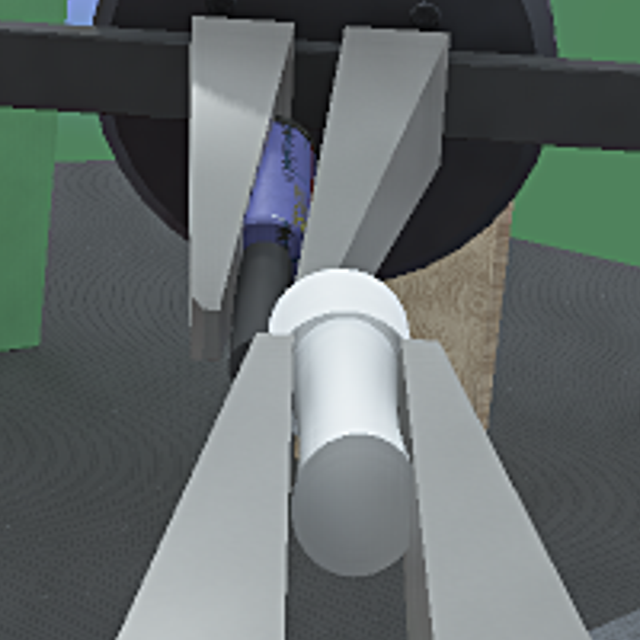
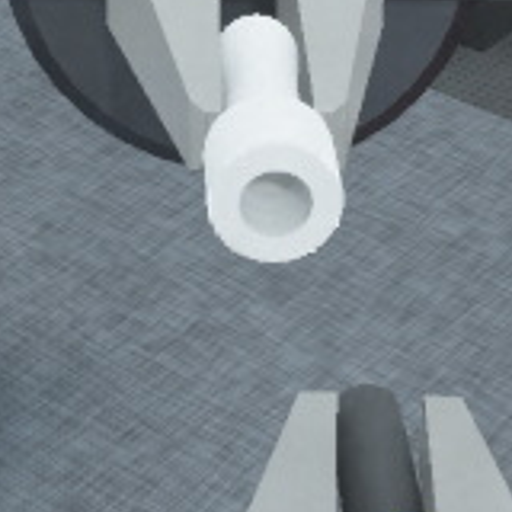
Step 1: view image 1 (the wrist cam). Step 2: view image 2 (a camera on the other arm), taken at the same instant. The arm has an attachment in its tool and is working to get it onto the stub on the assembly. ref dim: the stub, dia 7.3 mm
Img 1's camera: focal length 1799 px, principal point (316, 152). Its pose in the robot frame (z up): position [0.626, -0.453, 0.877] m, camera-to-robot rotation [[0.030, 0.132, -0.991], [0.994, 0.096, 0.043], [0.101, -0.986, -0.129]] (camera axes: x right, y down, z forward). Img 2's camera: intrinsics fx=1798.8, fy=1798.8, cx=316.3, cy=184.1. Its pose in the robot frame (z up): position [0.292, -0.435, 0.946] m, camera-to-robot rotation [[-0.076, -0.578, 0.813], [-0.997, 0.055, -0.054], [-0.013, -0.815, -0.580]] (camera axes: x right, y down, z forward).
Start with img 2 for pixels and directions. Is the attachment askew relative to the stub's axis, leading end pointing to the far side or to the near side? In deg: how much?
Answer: Far side, 5 degrees

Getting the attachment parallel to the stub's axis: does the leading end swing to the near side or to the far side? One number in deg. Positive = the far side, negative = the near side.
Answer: -5

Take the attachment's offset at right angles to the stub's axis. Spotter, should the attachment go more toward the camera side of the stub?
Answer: No

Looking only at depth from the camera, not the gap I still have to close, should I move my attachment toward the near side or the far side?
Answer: Toward the far side.

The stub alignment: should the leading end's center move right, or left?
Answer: Right

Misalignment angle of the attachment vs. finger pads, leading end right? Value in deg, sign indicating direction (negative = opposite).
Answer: 2
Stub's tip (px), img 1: (259, 367)
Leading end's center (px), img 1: (338, 333)
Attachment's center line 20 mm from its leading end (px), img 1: (347, 415)
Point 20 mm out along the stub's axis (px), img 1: (254, 455)
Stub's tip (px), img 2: (364, 416)
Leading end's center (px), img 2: (276, 204)
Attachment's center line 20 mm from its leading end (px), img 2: (264, 124)
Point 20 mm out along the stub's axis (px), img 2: (347, 325)
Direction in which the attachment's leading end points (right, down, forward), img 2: [0.09, 0.45, -0.89]
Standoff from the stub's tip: 20 mm
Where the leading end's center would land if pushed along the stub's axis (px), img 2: (286, 283)
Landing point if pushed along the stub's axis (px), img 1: (335, 256)

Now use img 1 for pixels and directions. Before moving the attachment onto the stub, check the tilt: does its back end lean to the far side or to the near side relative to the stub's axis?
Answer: Near side

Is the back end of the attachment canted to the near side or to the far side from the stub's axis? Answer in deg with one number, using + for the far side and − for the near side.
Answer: -5

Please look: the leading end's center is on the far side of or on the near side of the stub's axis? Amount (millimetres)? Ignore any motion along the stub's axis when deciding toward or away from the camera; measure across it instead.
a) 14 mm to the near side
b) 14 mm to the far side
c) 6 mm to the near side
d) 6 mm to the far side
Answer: a

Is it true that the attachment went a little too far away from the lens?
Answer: No
